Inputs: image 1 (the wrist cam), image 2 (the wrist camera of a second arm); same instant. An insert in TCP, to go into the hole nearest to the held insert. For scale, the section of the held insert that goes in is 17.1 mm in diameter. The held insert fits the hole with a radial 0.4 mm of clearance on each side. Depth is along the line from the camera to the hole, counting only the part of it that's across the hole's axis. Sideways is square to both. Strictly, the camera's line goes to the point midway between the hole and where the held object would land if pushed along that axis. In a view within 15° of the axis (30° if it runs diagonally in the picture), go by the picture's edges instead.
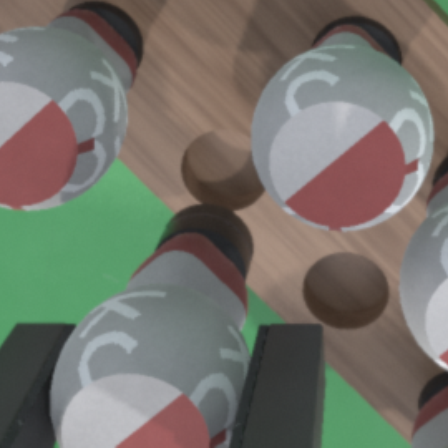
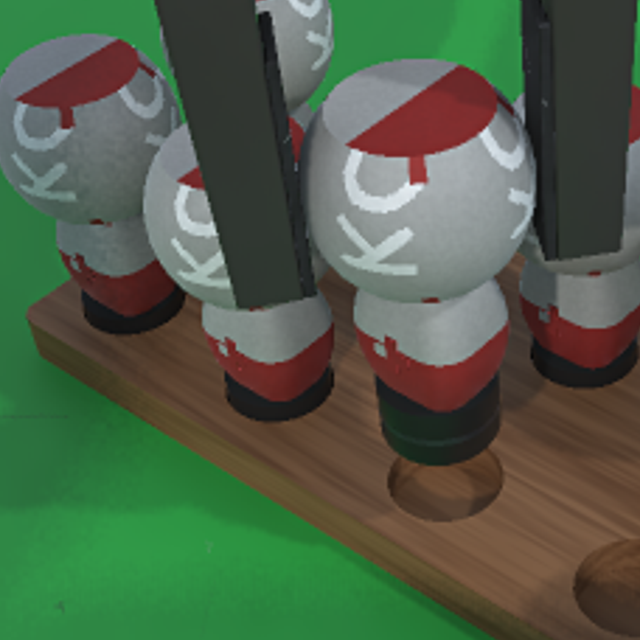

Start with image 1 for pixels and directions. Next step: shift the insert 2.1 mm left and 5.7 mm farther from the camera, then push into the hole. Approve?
No. That move goes the wrong way. Shift the insert 2.1 mm left and 5.7 mm closer to the camera. Then push it straight in.
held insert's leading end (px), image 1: [208, 243]
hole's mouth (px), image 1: [225, 171]
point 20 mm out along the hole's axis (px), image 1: [205, 220]
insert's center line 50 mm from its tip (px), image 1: [140, 424]
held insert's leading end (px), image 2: [441, 424]
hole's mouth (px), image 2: [445, 478]
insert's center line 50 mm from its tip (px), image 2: [412, 128]
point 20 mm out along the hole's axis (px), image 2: [436, 382]
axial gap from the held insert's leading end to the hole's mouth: 17.5 mm
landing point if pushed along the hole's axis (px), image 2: [449, 507]
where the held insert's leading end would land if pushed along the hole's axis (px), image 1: [225, 198]
